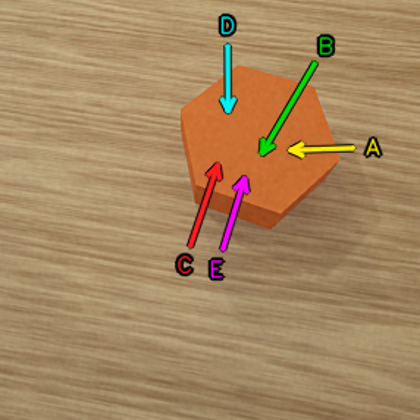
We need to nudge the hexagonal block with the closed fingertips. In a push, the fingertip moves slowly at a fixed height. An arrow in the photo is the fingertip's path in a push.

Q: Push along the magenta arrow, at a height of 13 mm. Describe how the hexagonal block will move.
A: It slides along with almost no turn.
